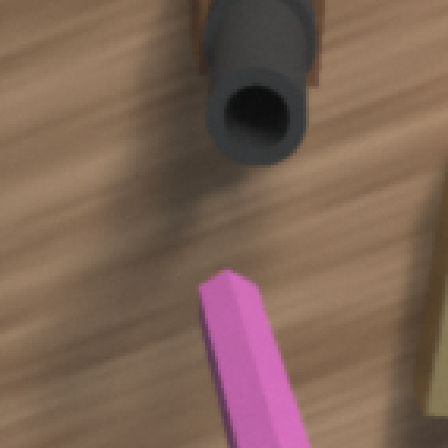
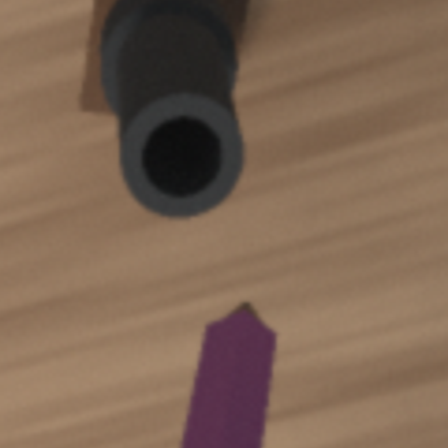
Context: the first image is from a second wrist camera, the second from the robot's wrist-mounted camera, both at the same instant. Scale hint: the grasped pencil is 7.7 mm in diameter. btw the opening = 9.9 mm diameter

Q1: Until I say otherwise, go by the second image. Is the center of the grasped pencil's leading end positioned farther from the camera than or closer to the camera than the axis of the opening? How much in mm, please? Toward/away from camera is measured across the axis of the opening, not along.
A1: Closer, 0.6 mm
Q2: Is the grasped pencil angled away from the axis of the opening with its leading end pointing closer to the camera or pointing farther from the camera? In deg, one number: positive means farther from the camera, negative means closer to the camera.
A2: -1
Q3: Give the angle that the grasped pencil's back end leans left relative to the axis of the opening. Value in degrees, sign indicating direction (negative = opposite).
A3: 8
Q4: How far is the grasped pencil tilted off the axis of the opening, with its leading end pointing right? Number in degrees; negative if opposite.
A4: 8
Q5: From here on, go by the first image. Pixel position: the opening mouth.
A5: (256, 118)
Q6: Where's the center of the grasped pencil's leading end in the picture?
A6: (218, 271)
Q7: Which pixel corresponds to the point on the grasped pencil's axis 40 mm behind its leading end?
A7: (258, 413)
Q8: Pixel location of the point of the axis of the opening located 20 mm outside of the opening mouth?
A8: (254, 164)
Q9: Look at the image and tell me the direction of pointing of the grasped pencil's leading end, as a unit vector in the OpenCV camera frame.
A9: [-0.18, -0.49, 0.85]
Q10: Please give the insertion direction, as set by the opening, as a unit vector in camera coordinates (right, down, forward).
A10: [-0.05, -0.54, 0.84]
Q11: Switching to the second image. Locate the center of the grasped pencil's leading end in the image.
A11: (246, 305)
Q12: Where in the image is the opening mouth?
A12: (182, 157)
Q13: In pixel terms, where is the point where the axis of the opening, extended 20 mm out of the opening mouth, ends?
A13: (190, 210)
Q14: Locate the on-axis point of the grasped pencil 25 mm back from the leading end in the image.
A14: (226, 420)
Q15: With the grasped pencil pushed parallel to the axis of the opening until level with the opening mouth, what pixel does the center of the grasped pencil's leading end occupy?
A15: (214, 144)
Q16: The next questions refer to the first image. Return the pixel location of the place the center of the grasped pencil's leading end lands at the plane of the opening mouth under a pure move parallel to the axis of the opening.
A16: (231, 128)
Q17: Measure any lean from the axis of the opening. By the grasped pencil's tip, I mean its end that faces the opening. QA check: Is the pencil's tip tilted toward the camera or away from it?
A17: The tip is tilted 3° away from the camera.
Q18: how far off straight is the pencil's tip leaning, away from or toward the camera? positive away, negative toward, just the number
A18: +3°
